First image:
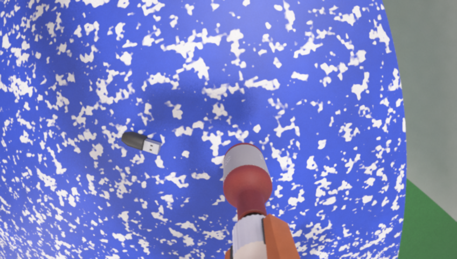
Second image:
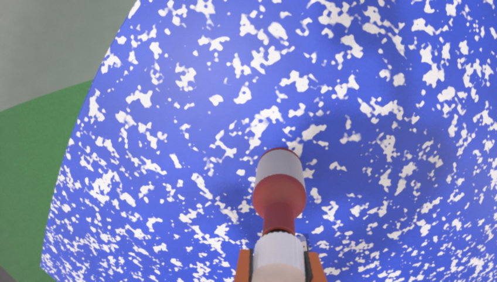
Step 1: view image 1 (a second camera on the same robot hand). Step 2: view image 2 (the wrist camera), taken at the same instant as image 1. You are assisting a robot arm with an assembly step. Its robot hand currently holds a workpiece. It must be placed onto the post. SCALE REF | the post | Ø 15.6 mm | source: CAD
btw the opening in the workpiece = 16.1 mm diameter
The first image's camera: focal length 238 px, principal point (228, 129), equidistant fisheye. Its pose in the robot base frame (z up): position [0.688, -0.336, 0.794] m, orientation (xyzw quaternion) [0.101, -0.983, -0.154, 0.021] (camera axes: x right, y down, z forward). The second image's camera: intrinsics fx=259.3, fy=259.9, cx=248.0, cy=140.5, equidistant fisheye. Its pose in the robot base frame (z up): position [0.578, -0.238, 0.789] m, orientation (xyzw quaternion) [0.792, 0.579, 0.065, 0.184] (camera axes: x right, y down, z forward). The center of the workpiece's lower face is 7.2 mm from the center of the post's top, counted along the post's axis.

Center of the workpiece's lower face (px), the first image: (254, 231)
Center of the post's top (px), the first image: (253, 221)
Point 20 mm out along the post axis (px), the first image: (257, 249)
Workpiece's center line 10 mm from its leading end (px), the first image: (256, 245)
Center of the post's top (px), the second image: (278, 238)
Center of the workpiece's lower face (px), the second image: (278, 249)
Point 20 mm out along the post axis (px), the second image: (277, 271)
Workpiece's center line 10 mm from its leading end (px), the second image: (278, 266)
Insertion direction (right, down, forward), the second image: [0.11, -0.37, 0.92]
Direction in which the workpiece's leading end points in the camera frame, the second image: [0.11, -0.37, 0.92]
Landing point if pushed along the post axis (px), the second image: (279, 238)
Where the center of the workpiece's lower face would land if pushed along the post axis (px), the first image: (253, 222)
